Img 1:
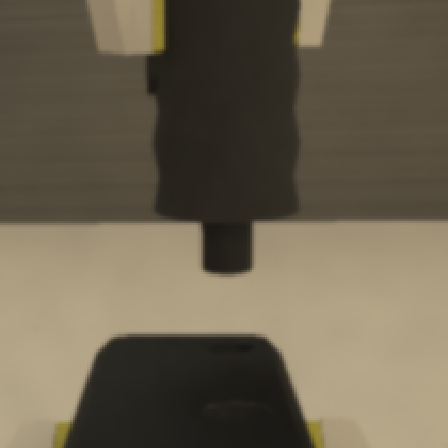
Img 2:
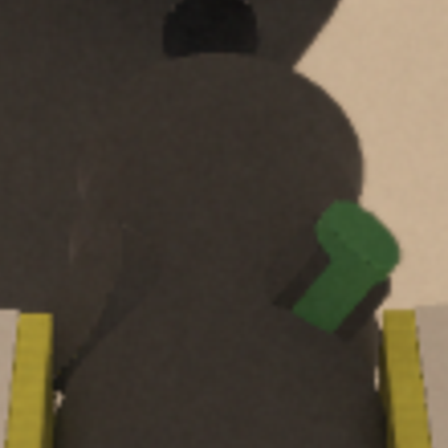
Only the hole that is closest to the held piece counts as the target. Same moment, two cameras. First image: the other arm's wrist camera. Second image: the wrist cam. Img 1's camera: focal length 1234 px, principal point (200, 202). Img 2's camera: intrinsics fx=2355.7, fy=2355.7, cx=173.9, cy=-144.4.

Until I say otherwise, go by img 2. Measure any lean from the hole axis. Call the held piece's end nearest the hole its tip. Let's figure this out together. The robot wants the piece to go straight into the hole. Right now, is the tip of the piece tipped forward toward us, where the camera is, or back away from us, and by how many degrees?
Forward toward us, 4 degrees.

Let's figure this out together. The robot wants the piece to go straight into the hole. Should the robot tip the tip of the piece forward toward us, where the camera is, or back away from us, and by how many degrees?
Back away from us, 4 degrees.

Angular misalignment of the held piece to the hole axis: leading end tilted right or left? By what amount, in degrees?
Right, 4°

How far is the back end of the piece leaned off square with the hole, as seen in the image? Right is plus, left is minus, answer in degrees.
-4°

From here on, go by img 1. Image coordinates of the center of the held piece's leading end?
(227, 269)

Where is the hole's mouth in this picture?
(227, 346)

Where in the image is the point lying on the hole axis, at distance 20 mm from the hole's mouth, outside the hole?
(227, 207)

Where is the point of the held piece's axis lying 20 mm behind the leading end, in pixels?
(226, 129)

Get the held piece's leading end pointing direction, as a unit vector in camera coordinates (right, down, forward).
[0.01, 0.98, 0.18]

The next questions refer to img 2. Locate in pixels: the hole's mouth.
(211, 35)

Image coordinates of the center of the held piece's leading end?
(219, 105)

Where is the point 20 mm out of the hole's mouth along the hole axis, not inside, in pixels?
(227, 166)

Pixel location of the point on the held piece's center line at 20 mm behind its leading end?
(220, 272)

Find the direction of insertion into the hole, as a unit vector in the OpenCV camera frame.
[-0.04, -0.40, 0.91]

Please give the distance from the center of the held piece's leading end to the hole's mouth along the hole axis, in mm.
11 mm

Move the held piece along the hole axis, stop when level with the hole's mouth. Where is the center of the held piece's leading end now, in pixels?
(211, 35)

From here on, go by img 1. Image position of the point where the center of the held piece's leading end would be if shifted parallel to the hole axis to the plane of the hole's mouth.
(227, 346)
